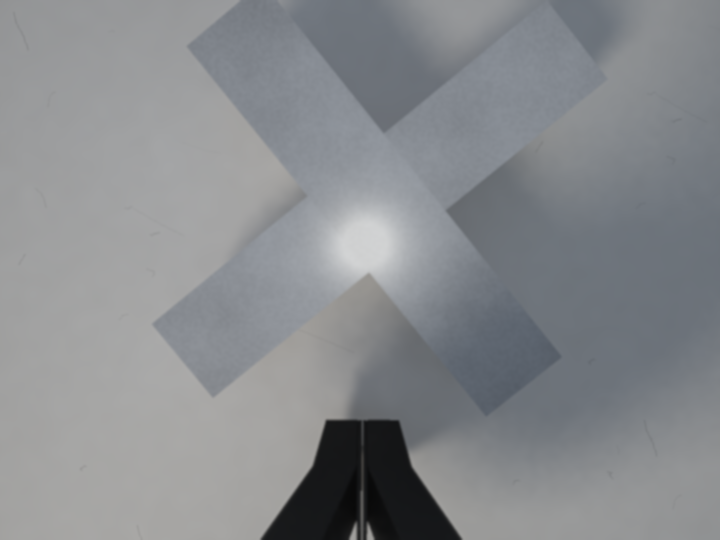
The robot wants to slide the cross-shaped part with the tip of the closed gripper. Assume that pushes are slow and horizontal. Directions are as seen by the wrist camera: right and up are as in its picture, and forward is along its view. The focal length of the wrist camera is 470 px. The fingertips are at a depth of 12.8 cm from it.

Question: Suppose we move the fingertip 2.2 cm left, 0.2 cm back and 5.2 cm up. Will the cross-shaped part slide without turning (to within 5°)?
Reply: No.

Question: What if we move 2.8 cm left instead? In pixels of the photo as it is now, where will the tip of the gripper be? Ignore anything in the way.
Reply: [260, 446]

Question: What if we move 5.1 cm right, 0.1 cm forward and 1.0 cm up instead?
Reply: [549, 410]

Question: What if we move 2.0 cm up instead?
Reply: [362, 371]

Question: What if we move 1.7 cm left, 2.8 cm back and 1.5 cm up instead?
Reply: [280, 424]
